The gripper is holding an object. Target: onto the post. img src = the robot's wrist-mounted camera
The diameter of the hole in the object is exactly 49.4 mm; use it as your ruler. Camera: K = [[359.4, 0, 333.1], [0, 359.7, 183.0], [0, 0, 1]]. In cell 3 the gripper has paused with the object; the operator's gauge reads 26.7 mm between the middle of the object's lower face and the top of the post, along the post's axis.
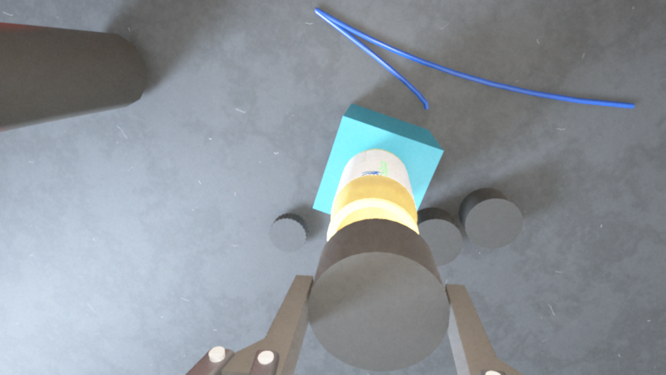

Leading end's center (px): [376, 271]
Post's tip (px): [372, 242]
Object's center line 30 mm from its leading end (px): [377, 313]
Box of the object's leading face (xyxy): [319, 218, 435, 320]
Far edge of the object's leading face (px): [374, 320]
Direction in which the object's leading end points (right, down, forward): [0.10, -0.30, 0.95]
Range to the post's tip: 19.3 cm
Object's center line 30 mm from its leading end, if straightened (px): [375, 315]
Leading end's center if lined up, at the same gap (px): [371, 269]
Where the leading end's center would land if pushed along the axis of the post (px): [376, 243]

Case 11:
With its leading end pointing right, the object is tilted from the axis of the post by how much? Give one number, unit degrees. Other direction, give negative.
-1
